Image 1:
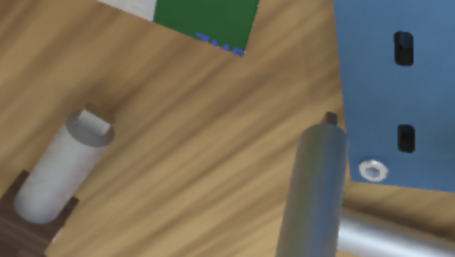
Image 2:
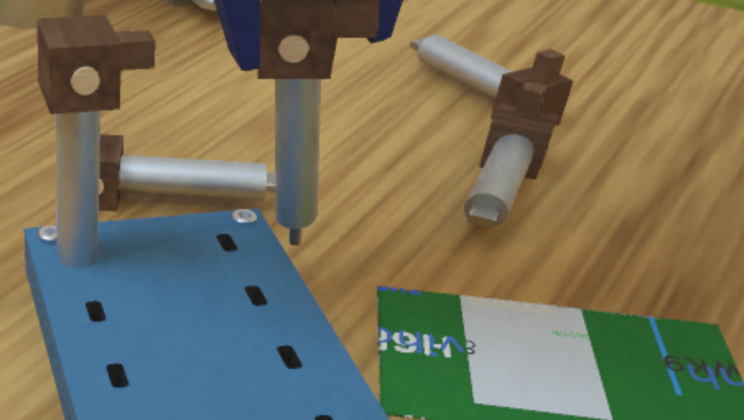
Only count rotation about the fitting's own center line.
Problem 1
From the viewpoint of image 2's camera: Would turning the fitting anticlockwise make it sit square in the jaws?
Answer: yes
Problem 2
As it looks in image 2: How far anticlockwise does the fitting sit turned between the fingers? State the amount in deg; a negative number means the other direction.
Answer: -25
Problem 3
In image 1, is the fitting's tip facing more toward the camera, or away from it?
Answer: away
